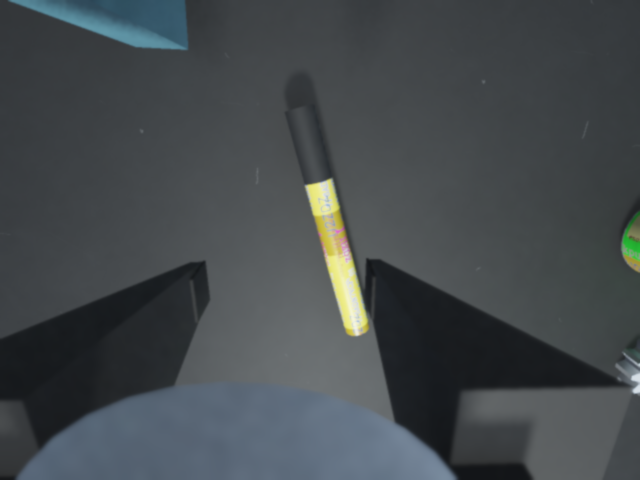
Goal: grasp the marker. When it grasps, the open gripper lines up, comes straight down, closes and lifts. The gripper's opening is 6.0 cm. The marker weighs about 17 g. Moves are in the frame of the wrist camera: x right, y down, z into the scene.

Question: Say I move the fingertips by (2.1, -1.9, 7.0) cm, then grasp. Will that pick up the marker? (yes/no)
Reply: no

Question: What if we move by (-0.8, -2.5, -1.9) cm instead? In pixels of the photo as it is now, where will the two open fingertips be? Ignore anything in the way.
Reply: (166, 210) and (347, 208)

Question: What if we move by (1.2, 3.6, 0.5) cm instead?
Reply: (241, 370) and (392, 367)

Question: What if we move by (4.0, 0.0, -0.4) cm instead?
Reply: (311, 281) and (472, 279)

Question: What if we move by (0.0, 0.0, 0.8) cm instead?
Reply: (214, 278) and (362, 275)

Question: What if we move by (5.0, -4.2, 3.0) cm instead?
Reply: (335, 182) and (463, 181)

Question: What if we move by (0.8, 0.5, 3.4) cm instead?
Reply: (246, 284) and (372, 282)

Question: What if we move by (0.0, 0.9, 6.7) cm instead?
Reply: (244, 283) and (350, 281)
